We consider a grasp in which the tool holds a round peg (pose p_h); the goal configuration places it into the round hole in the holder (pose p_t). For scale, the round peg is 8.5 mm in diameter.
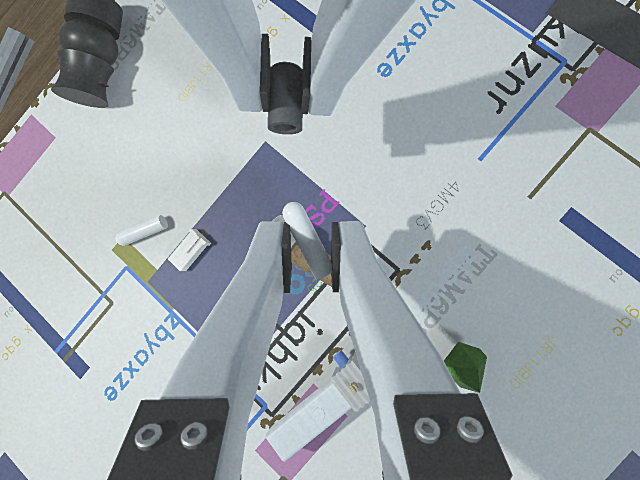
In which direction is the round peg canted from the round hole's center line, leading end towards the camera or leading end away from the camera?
Towards

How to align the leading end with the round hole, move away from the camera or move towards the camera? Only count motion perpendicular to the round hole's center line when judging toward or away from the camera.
Away

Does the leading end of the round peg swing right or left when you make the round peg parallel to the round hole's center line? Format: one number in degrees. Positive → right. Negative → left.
29
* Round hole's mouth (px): (285, 128)
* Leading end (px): (288, 203)
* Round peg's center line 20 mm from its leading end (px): (312, 249)
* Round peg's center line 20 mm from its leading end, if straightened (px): (287, 255)
